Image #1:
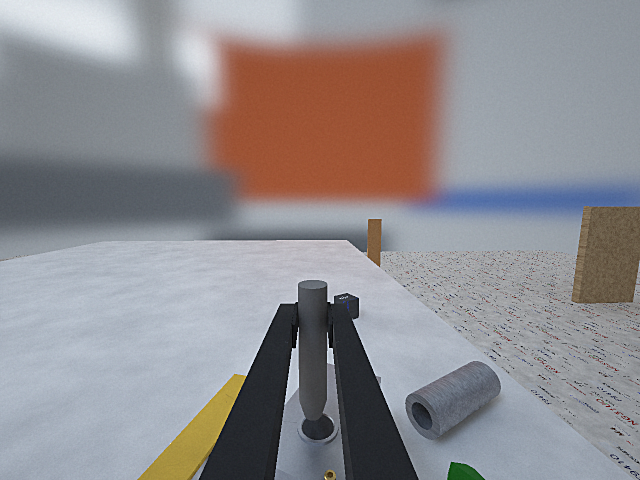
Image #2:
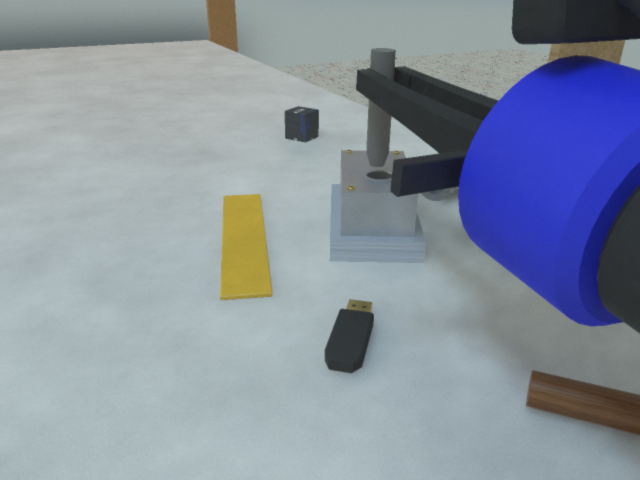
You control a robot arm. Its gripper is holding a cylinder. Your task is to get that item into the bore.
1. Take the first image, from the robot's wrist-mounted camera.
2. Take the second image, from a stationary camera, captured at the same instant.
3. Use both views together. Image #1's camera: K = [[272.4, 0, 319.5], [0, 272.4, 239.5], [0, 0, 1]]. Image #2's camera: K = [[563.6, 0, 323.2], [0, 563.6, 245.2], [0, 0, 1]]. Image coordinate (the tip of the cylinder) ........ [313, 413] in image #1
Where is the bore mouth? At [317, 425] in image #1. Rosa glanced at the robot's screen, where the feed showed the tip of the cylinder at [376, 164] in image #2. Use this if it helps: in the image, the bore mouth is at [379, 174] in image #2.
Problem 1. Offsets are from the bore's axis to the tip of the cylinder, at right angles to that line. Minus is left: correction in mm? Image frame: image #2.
2 mm
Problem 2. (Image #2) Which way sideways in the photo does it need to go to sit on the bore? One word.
right
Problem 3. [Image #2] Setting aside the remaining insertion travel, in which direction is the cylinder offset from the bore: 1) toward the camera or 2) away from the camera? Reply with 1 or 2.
1
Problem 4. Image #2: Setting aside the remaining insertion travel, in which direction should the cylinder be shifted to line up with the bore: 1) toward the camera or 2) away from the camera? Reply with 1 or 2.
2
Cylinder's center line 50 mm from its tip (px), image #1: [312, 317]
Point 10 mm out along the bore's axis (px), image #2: [380, 159]
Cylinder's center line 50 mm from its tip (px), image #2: [381, 79]
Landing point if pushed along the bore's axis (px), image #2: [376, 175]
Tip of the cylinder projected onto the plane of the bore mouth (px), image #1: [313, 426]
